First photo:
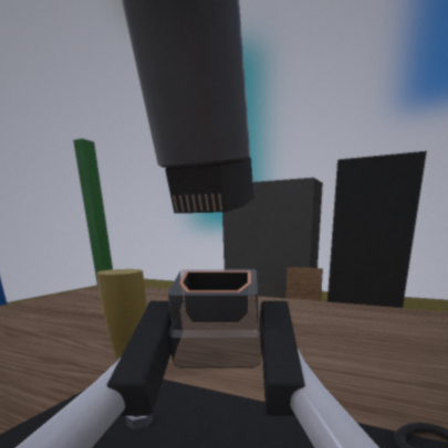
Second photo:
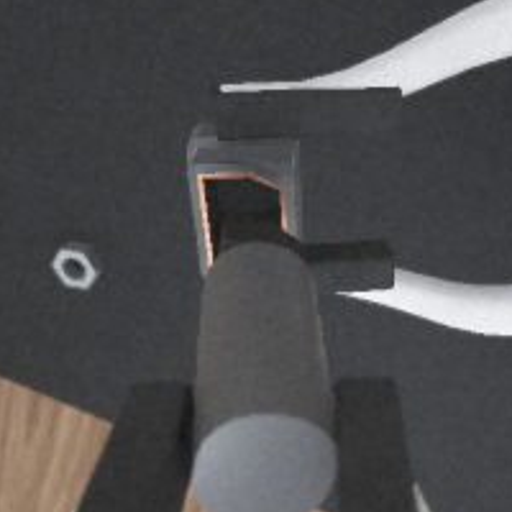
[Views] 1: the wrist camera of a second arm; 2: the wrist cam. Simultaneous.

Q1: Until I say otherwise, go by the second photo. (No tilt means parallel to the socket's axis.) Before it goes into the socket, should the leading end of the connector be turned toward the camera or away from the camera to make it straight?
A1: away
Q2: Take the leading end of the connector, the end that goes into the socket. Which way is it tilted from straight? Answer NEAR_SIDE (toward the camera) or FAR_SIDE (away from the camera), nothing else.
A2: NEAR_SIDE
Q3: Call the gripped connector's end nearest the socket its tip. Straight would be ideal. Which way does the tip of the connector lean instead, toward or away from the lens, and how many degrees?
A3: Toward the lens, 4°
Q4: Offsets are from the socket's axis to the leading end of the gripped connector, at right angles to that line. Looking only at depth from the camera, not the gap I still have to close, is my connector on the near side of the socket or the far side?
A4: It's on the near side.
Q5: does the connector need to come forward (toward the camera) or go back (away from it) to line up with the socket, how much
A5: back, 0.6 mm
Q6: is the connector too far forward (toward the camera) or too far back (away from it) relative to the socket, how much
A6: too far forward, 0.6 mm
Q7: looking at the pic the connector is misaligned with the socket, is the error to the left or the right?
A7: to the right
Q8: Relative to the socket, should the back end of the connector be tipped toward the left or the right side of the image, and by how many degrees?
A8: Toward the left side, 3 degrees
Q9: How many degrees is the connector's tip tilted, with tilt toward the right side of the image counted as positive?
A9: -3°
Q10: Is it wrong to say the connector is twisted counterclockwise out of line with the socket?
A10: Yes
